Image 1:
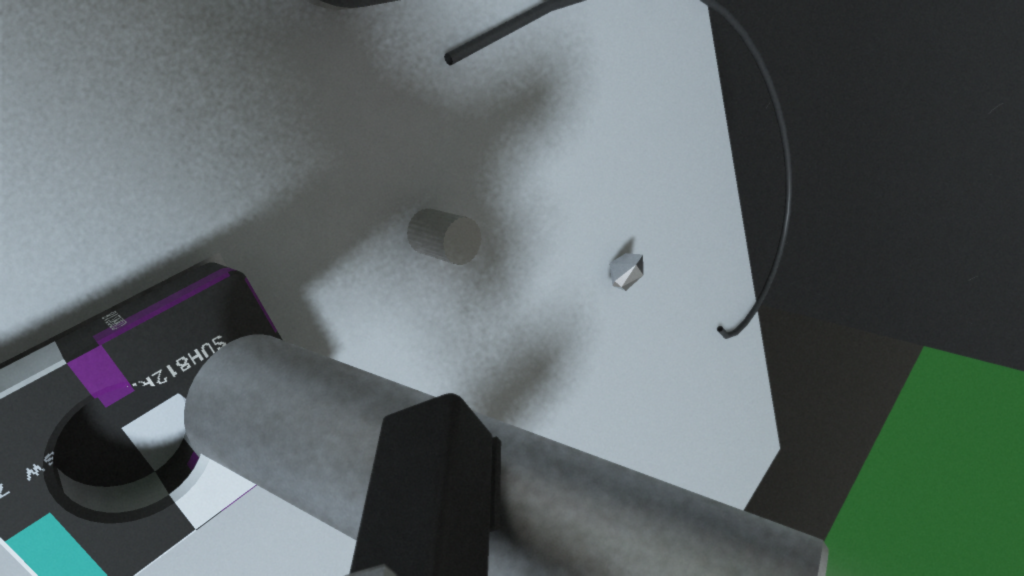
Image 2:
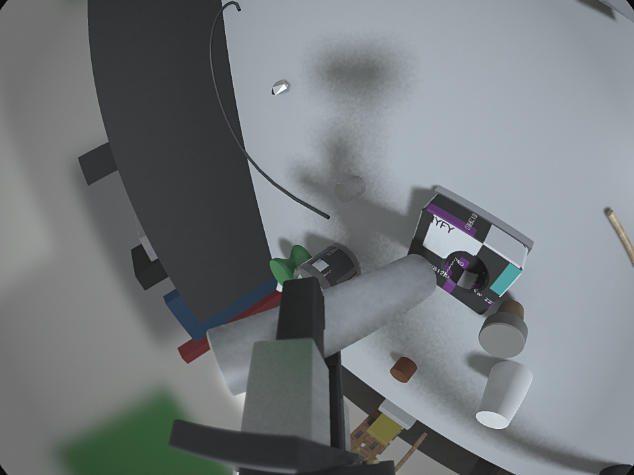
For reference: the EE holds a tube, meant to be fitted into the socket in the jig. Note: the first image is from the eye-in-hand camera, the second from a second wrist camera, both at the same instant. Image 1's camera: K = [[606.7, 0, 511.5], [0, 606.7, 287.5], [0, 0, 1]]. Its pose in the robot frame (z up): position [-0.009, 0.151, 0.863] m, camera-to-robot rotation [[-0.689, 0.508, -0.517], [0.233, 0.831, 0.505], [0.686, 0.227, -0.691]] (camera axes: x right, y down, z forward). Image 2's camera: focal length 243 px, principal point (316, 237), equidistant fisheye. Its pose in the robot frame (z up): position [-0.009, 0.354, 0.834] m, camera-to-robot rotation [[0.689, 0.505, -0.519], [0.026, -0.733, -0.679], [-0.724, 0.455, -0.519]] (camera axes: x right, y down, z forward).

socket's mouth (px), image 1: (135, 451)
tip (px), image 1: (246, 396)
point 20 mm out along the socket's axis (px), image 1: (151, 480)
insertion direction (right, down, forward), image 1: [-0.66, -0.14, 0.74]
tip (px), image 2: (416, 277)
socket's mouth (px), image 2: (464, 272)
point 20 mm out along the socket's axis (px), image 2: (453, 292)
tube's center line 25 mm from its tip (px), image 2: (391, 290)
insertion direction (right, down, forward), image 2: [0.72, -0.53, 0.44]
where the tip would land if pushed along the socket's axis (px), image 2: (432, 257)
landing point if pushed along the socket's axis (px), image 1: (219, 375)

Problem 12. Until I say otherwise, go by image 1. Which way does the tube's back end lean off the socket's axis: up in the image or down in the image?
down

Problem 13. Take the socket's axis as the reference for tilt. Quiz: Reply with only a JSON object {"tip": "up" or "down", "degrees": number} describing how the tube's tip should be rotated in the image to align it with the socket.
{"tip": "down", "degrees": 7}

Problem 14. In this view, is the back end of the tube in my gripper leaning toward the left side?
No

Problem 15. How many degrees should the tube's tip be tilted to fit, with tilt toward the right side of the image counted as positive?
18°

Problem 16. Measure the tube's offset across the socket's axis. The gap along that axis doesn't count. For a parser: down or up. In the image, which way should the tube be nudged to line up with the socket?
down

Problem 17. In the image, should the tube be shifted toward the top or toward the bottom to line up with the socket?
Toward the bottom

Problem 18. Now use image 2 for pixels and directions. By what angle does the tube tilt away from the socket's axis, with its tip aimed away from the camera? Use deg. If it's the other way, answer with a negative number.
13

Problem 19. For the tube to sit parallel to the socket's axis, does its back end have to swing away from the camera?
yes
